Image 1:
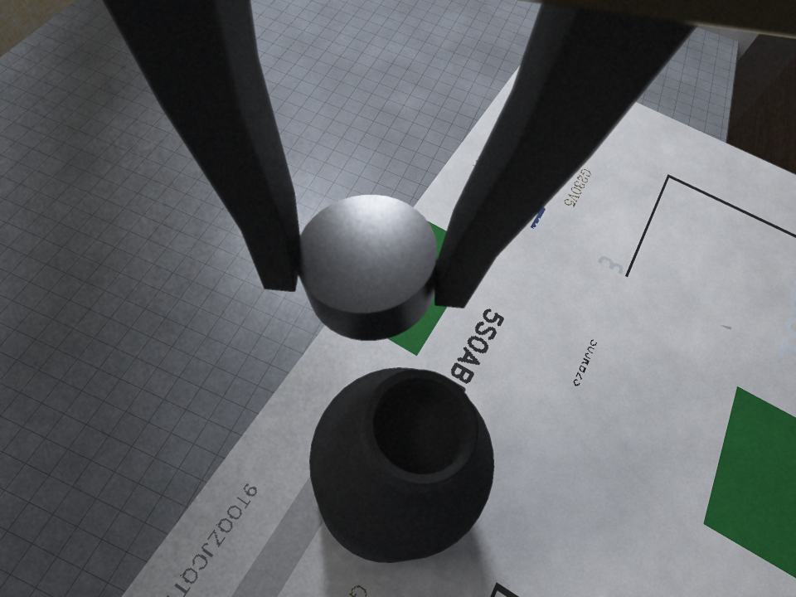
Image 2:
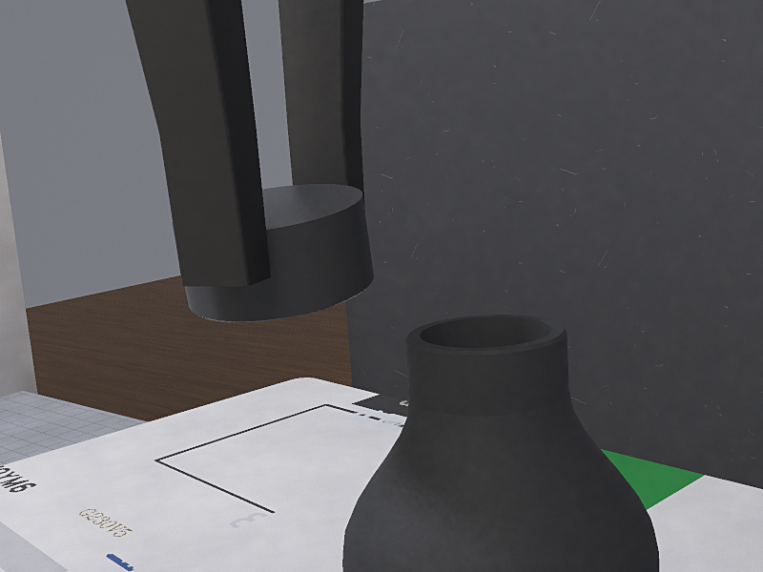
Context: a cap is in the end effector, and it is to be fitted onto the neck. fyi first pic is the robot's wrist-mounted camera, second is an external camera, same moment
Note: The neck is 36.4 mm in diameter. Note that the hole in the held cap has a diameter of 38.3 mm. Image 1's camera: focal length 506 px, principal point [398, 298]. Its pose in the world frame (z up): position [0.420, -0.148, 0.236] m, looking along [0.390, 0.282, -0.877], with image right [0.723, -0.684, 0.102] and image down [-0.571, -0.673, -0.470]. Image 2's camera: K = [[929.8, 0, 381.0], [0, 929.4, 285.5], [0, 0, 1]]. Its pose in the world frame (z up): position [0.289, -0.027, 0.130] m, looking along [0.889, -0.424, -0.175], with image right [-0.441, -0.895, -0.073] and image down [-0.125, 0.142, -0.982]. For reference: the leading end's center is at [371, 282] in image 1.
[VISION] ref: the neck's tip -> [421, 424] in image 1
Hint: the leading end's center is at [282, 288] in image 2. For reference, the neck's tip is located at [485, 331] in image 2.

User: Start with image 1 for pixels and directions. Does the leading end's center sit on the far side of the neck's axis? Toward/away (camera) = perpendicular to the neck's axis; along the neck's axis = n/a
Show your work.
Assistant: Image 1: leading end at [371, 282], neck at [421, 424]
Image 2: leading end at [282, 288], neck at [485, 331]
Let g be the gap along the axis, d the offset away from image 1's camera, and s the offset to the right in image 1
s ≈ -26.2 mm
In image 1 it looks 30.0 mm out along the axis: 0.28 g + 0.92 d + 0.27 s = 30.0
In image 2 it looks 11.6 mm out along the axis: 0.97 g + 0.1 d + 0.21 s = 11.6
Solving: g = 13.9 mm, d = 36.1 mm
Final answer: Yes
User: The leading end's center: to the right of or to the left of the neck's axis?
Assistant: Left
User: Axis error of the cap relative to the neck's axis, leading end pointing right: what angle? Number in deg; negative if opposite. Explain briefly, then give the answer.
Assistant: Leading end at [371, 282]
10 mm back along its center line: [368, 266]
If it were straight, that would be at [373, 266]
The difference has a component of 4.9 px left
At about 3.3 px/mm, that's 4.9 / 3.3 = 1.5 mm
Its upper end leans asin(1.5 / 10) = 9° that way, so its leading end points right
Final answer: 9
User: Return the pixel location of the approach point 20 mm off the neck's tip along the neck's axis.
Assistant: [431, 405]
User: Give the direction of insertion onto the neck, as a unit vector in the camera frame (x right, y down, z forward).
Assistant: [-0.10, 0.47, 0.88]
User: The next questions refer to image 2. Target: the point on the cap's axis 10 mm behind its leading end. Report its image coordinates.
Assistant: [274, 245]
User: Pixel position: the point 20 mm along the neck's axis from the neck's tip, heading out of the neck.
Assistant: [480, 244]
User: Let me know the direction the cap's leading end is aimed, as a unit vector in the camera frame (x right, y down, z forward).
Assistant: [0.13, 0.94, 0.31]
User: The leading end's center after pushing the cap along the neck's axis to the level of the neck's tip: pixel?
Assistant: [287, 349]
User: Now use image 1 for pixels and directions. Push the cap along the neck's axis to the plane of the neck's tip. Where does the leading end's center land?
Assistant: [369, 302]
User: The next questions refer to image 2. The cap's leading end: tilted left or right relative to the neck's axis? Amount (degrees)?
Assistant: 3 deg right
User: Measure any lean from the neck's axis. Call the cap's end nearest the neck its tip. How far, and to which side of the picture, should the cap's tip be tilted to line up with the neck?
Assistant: 3° to the left
